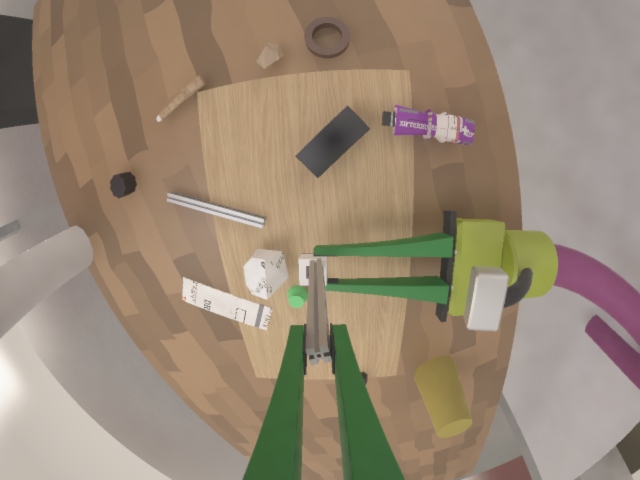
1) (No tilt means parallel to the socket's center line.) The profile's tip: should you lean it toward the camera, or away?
away

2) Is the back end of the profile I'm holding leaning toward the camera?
No.

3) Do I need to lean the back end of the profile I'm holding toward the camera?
Yes.

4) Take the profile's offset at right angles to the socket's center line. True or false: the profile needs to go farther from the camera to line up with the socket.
True

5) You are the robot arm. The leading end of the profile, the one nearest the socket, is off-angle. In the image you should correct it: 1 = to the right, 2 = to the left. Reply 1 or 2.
1

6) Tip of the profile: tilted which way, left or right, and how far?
6° to the left

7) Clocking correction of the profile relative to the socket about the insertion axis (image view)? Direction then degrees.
CW 12 deg

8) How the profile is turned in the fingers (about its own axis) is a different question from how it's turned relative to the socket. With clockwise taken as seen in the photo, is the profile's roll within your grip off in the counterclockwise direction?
Yes

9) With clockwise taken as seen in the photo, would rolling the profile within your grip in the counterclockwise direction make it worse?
Yes

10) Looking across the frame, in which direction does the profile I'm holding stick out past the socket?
To the right.

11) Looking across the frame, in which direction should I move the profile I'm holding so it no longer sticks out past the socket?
To the left.
